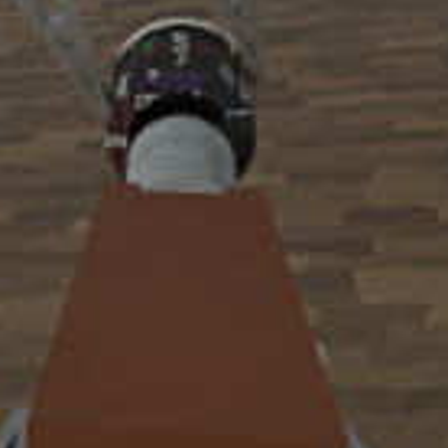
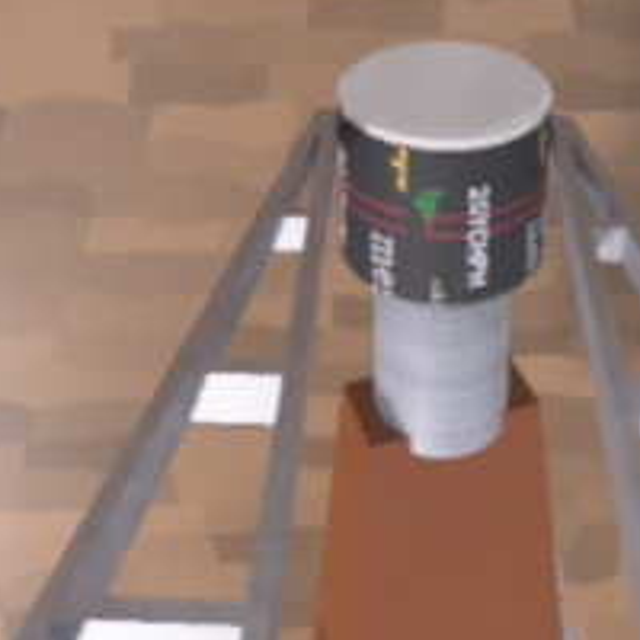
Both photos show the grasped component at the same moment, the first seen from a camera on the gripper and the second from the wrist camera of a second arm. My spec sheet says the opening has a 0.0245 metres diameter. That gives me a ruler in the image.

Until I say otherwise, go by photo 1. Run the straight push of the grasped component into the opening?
Yes. It's lined up and straight, so slide it straight in.
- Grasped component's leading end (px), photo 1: (180, 153)
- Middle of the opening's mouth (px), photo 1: (180, 141)
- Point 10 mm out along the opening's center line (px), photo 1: (180, 163)
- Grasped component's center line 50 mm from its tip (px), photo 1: (181, 289)
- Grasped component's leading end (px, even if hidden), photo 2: (441, 269)
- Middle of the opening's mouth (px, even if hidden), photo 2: (442, 242)
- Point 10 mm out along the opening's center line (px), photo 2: (441, 291)
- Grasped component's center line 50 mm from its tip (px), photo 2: (439, 499)
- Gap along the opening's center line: 5.6 mm
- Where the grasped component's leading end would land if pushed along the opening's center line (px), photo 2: (442, 242)
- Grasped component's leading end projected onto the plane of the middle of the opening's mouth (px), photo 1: (180, 141)
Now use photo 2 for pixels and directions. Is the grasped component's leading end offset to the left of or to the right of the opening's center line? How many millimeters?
0.0 mm
